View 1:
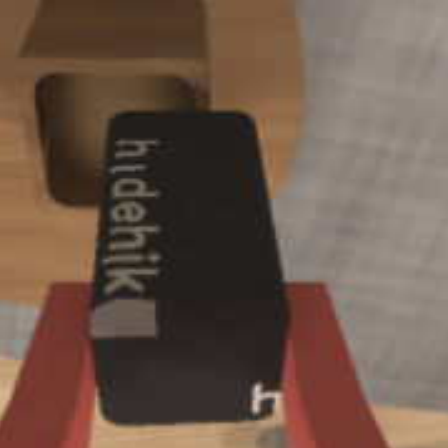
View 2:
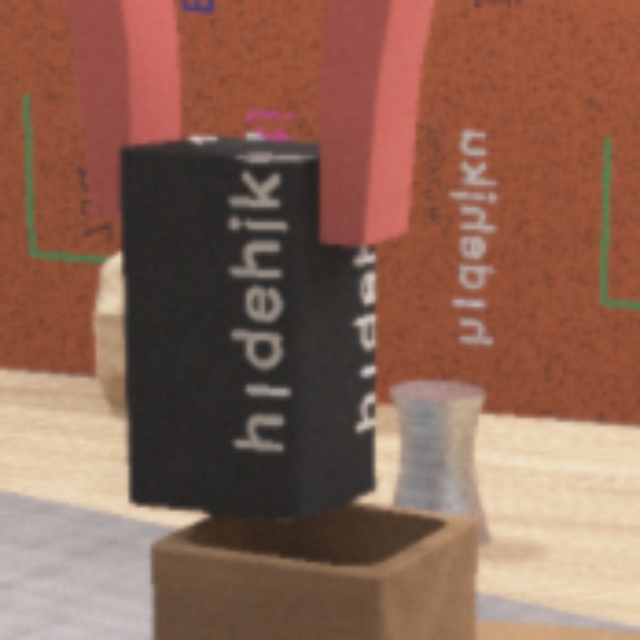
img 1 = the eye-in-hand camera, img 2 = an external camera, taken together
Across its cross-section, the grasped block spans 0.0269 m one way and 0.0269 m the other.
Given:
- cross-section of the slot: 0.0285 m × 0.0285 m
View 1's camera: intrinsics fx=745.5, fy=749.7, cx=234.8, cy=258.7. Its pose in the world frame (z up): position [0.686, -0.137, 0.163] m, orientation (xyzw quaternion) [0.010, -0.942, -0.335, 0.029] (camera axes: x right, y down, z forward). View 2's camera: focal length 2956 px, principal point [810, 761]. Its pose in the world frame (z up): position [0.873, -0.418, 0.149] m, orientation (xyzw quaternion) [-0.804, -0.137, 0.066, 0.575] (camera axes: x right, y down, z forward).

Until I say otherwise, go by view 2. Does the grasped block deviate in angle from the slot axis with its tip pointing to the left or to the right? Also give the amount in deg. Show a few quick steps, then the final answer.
Tip at [254, 496]
30 mm back along its center line: [250, 276]
If it were straight, that would be at [252, 278]
The difference has a component of 1.5 px to the left
At about 7.55 px/mm, that's 1.5 / 7.55 = 0.2 mm
Its rear end leans asin(0.2 / 30) = 0° that way
Answer: 0°
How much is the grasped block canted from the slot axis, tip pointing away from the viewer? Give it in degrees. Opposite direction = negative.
-3
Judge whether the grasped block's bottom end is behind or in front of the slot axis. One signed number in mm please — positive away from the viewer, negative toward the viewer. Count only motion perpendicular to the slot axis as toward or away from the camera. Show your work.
View 2: tip at [254, 496], slot at [318, 531]
View 1: tip at [182, 173], slot at [117, 144]
Let g be the gap along the axis, d the offset away from view 2's camera, and s the offset to the right in view 2
s ≈ -8.5 mm
In view 2 it looks 4.7 mm out along the axis: 0.96 g + 0.26 d = 4.7
In view 1 it looks 12.6 mm across the axis (right is positive): 0.61 d - 0.79 s = 12.6
Solving: g = 2.3 mm, d = 9.6 mm
Answer: 9.6
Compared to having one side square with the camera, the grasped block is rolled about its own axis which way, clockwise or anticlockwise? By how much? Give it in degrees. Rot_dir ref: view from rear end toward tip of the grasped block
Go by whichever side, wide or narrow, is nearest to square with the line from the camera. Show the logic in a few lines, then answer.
Across its tip, its midline runs from [167, 487] to [343, 505]
Square to the camera, that would run from [154, 496] to [353, 496]
So it's rolled about 28° clockwise
Answer: Clockwise, 28°
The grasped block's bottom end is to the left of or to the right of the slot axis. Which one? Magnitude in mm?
Left, 8.5 mm
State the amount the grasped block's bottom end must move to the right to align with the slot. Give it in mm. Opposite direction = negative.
8.5
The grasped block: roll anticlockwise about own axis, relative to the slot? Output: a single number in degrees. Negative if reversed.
0
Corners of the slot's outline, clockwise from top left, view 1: [29, 72], [194, 74], [194, 208], [49, 207]
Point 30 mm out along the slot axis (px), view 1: [103, 245]
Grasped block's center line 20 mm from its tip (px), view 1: [185, 243]
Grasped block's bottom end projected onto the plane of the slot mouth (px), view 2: [254, 512]
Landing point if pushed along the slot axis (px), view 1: [182, 167]
